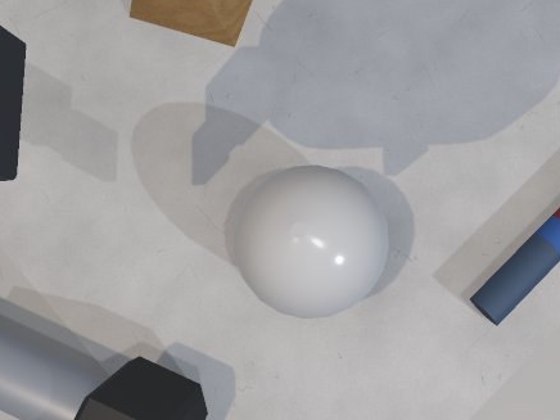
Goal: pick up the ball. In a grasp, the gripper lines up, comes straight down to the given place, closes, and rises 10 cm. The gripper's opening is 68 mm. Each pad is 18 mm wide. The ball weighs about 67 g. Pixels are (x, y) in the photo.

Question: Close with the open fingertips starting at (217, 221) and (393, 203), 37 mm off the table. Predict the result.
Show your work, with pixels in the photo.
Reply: Way in: clear.
The fingers overlap it by 23 mm from their tips.
Width at the pads: 56 mm
Once gripped, the pads press on it about 10° from head-on.
Weight: about 67 g
Center of mass: (313, 241), 10 mm horizontally from the middle of where it's gripped
The pads can hold that.
Answer: It's held firmly, and lifts cleanly.
